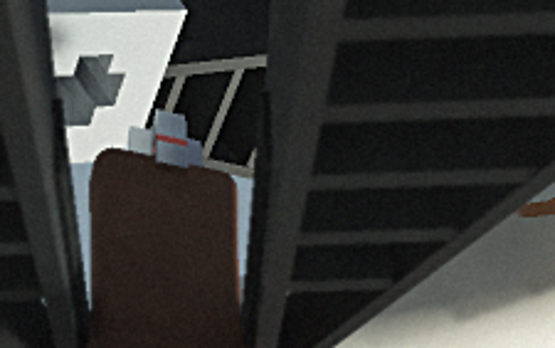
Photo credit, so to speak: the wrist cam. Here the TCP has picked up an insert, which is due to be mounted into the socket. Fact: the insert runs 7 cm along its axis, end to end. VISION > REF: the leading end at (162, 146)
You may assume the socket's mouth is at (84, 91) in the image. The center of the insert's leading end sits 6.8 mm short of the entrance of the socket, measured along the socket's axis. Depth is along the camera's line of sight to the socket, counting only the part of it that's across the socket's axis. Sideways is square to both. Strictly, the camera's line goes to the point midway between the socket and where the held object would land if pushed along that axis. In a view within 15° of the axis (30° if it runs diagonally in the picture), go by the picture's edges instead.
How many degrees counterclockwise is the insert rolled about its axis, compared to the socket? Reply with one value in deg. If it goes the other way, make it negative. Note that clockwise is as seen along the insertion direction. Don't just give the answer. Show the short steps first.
Across its leading end, its midline runs from (126, 138) to (197, 154)
Matched to the socket, that would run from (126, 138) to (197, 155)
So it's rolled about 1° counterclockwise
So: +1

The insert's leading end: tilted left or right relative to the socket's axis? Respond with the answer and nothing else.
Right

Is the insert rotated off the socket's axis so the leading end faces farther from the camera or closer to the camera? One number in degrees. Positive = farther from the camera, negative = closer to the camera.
+34

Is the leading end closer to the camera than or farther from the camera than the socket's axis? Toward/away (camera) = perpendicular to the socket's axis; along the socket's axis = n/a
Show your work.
Leading end at (162, 146), socket at (84, 91)
Gap along the axis ≈ 6.8 mm
Pushed straight in, it lands at (130, 101)
Its miss has a component of 35.6 px farther from the camera
Scale that way ≈ 7.13 px/mm
Offset = 35.6 / 7.13 = 5.0 mm
So: Farther

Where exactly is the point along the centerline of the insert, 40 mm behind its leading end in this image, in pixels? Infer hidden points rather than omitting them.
(166, 340)

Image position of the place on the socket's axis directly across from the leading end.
(116, 138)

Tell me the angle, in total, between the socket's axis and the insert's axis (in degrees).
36°
